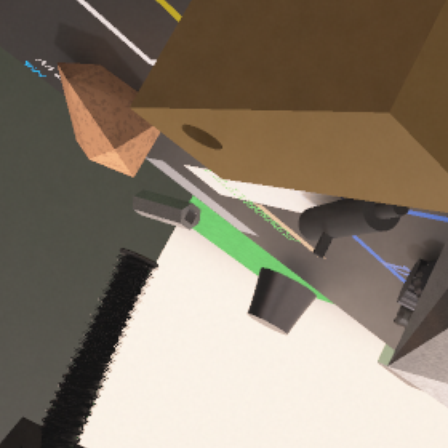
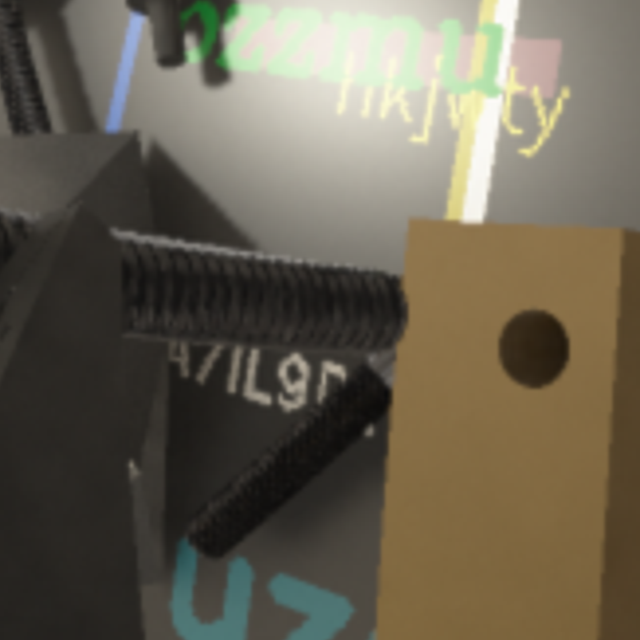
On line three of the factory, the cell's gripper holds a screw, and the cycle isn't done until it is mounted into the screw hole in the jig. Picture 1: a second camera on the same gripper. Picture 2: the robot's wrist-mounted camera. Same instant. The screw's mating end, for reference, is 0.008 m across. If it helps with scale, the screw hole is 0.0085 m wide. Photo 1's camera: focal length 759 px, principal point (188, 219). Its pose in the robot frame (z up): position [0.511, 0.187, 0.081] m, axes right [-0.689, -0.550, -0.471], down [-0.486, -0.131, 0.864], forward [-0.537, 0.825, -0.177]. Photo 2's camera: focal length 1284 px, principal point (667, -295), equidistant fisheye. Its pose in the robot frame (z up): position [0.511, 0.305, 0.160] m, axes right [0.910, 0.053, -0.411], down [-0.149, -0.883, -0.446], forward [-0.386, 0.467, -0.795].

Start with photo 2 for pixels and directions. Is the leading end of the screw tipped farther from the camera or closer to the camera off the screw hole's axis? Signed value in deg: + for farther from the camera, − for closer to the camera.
-5
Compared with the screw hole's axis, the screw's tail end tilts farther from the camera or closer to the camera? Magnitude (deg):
farther, 5°
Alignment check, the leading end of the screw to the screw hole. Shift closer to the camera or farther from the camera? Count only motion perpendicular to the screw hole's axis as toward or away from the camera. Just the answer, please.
closer
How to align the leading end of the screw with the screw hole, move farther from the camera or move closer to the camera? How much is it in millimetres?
closer, 2 mm
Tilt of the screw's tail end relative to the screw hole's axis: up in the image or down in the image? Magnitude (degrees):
down, 1°
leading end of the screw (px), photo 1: (140, 256)
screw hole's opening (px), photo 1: (201, 137)
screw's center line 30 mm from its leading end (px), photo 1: (69, 412)
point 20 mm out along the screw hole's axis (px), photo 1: (148, 232)
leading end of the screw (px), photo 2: (377, 312)
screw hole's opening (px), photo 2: (533, 348)
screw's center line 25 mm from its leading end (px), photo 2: (156, 289)
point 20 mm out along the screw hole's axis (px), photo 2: (421, 341)
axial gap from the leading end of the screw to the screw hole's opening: 24 mm
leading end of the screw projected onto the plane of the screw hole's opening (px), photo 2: (517, 326)
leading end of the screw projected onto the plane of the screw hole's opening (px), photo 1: (202, 142)
